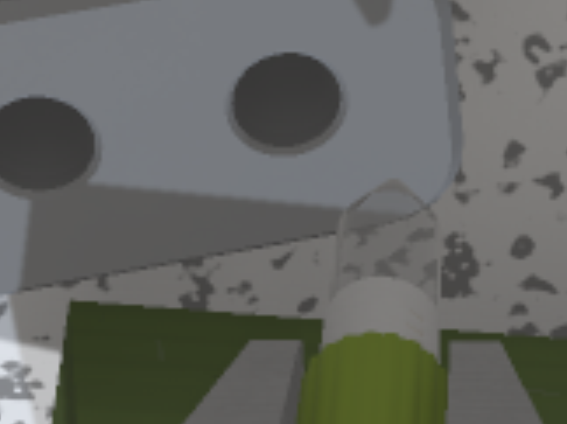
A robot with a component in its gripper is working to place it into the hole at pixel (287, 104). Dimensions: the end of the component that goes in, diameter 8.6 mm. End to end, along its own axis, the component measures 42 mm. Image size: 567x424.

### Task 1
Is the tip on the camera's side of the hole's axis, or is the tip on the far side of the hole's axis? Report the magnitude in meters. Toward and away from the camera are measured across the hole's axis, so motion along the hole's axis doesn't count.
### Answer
far side, 0.0053 m
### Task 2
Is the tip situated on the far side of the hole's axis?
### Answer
yes
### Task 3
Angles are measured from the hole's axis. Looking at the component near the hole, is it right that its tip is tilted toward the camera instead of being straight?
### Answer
No
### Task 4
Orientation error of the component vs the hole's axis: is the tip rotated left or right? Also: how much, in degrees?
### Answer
right, 11°
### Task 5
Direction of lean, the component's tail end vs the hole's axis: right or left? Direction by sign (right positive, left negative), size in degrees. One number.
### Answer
-11
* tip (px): (394, 189)
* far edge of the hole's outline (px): (300, 148)
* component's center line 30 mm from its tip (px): (375, 402)
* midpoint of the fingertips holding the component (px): (377, 367)
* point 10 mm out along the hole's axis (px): (302, 169)
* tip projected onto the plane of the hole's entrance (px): (377, 134)
